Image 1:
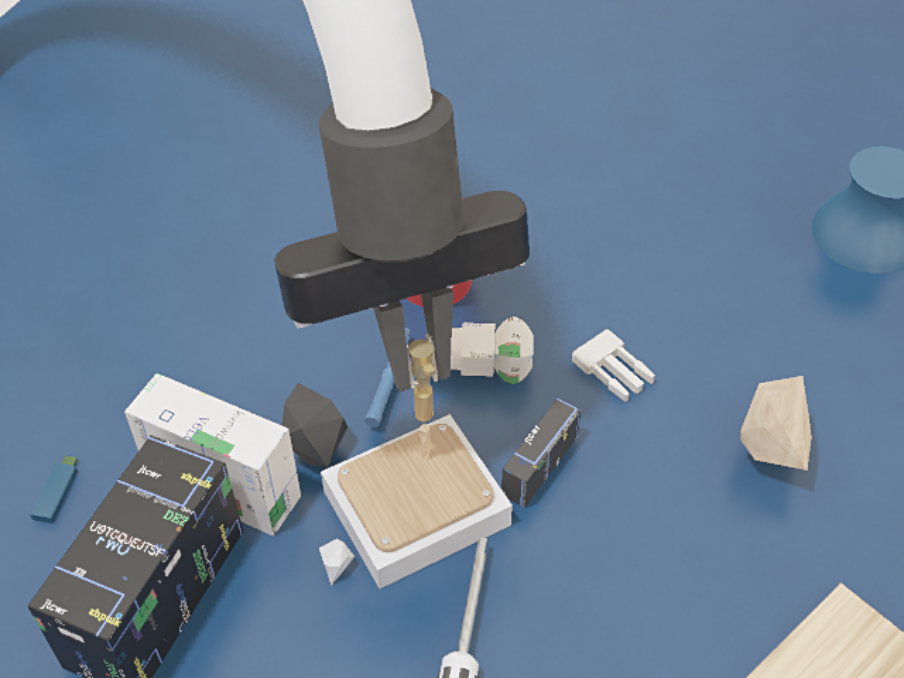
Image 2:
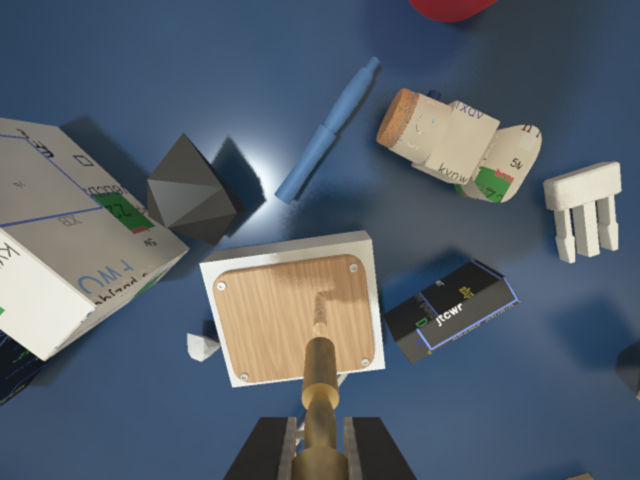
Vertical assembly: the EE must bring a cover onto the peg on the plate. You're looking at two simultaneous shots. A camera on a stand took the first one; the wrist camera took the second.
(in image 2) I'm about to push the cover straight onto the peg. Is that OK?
Yes. It's lined up and straight, so push it straight on.
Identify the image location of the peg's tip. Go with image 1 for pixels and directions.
(424, 428)
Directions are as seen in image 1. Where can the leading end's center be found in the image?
(424, 414)
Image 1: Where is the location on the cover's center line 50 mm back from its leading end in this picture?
(421, 356)
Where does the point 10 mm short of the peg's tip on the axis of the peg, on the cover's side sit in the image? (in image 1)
(424, 417)
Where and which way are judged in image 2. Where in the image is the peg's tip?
(320, 328)
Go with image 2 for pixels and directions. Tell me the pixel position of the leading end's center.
(320, 349)
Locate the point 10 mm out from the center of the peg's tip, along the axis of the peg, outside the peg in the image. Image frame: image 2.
(320, 344)
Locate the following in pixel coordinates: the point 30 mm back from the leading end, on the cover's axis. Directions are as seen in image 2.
(320, 428)
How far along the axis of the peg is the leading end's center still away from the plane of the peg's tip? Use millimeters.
12.6 mm
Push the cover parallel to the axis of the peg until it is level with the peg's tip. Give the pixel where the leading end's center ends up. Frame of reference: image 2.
(320, 328)
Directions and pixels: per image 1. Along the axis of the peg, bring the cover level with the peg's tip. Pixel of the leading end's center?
(424, 428)
